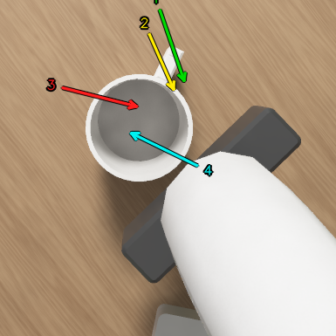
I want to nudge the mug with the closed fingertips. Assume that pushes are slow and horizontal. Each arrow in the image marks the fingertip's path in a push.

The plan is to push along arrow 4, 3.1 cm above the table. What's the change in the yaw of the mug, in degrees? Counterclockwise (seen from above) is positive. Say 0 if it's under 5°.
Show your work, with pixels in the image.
The push goes from (197, 165) to (131, 133).
In the image, it goes mostly left.
The center of mass is at (142, 116).
The push's line passes below the center of mass.
Pushing left, below the center of mass, turns it clockwise.
Answer: -26
